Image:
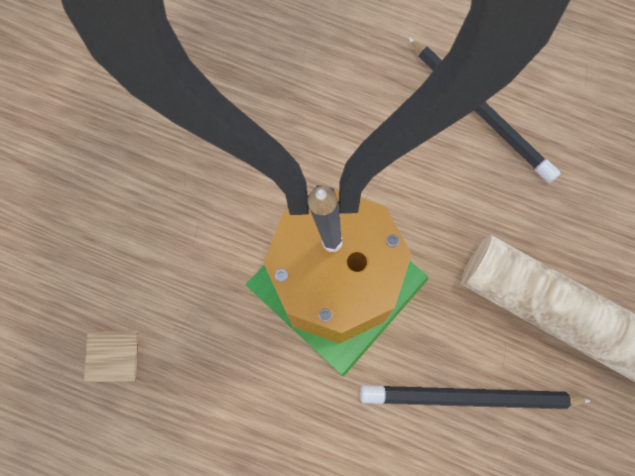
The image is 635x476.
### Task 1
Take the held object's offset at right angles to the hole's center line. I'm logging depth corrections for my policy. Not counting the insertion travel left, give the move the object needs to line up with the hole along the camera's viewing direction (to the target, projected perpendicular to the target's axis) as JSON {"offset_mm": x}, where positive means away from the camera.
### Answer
{"offset_mm": -7.1}
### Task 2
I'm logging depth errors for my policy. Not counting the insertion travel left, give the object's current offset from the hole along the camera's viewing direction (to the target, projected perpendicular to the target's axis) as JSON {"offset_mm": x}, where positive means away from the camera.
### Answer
{"offset_mm": 7.1}
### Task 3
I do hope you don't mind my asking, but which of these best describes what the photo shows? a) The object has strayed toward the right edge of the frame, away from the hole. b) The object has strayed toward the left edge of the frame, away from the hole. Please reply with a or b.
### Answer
b
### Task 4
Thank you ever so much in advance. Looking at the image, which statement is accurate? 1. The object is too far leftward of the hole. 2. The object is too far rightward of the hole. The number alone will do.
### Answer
1
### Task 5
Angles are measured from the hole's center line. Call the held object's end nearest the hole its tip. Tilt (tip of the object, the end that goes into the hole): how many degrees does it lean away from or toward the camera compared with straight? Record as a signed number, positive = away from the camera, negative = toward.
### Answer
11°
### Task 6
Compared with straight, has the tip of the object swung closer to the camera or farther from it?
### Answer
farther
